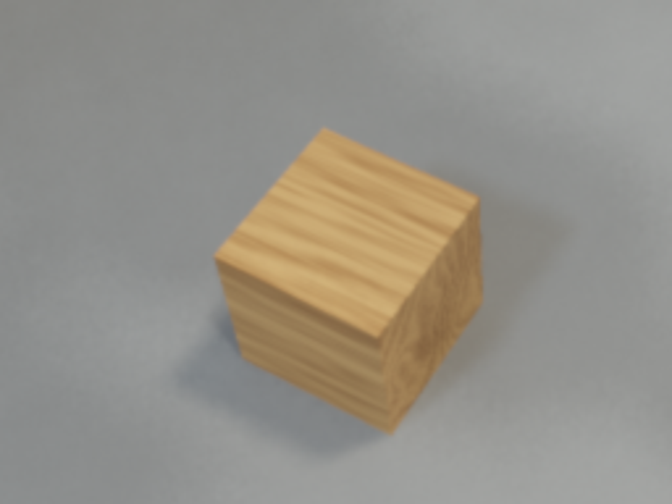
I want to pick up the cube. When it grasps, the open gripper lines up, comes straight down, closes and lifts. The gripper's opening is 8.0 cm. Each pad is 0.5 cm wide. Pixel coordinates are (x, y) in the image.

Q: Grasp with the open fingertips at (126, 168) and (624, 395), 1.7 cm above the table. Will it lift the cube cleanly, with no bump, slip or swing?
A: Yes
